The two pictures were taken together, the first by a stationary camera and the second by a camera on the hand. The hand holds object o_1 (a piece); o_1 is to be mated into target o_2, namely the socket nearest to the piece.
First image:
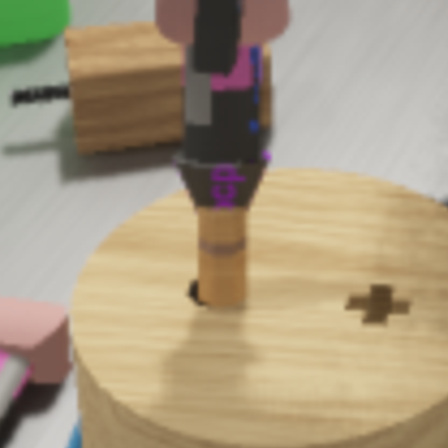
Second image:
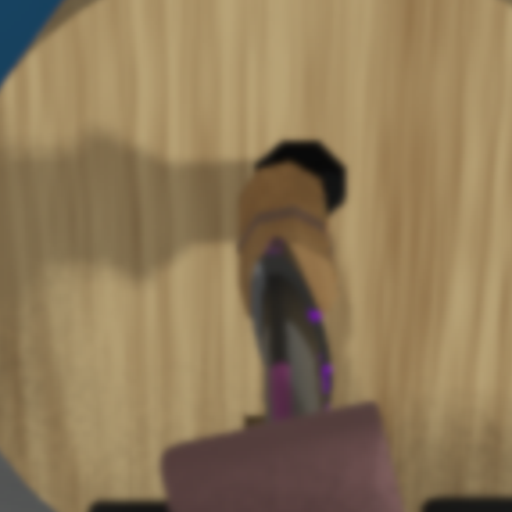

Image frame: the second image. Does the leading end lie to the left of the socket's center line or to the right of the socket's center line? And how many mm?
2.1 mm left
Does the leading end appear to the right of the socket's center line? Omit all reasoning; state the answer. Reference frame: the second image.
no
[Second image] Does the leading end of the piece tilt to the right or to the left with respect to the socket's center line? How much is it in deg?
4° left
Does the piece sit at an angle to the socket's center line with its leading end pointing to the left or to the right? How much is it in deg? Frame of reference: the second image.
4° left
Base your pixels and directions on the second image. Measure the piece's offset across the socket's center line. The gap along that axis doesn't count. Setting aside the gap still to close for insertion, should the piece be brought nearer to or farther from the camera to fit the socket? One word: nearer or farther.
nearer
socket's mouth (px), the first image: [214, 290]
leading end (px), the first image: [222, 293]
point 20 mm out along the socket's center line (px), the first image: [211, 219]
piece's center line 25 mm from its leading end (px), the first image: [222, 200]
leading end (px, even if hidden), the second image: [282, 202]
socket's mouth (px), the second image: [300, 183]
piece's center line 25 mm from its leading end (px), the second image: [288, 291]
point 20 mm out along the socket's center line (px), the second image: [294, 247]
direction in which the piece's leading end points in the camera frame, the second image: [-0.06, -0.34, 0.94]
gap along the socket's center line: 1.1 mm
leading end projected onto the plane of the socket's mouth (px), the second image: [282, 199]
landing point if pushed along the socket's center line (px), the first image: [222, 297]
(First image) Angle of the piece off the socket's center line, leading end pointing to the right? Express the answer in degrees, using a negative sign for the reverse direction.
-2
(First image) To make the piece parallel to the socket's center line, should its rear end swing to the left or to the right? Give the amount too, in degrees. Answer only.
2° left
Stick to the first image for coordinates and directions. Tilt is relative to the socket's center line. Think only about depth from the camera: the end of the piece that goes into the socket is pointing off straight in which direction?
Toward the camera
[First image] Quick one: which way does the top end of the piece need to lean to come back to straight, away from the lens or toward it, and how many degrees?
Toward the lens, 4°
